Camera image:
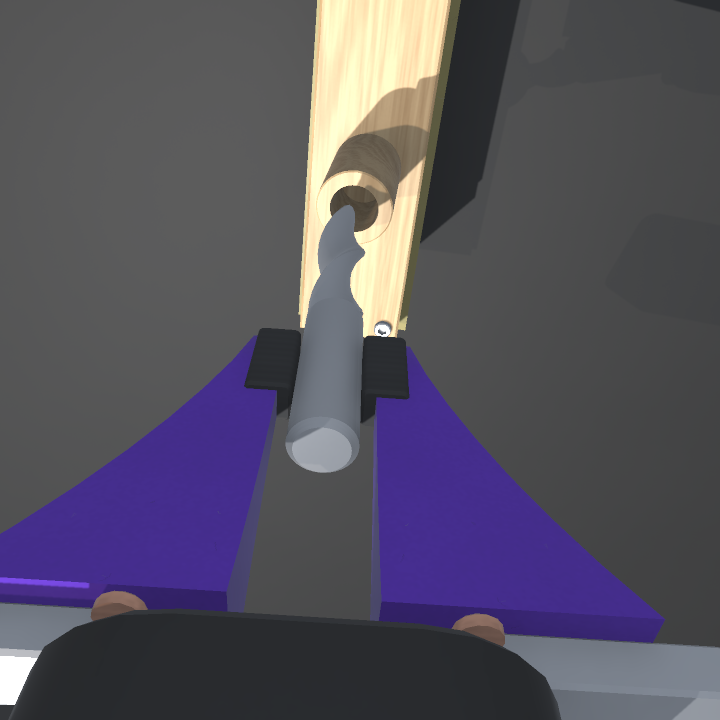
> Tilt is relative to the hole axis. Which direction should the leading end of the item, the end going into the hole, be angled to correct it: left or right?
right
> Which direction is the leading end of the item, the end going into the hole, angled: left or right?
left
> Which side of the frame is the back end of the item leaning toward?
Right
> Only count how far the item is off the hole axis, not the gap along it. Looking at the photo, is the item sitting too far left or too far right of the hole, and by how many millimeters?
Too far left, 1 mm
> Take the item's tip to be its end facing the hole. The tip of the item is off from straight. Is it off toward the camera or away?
away
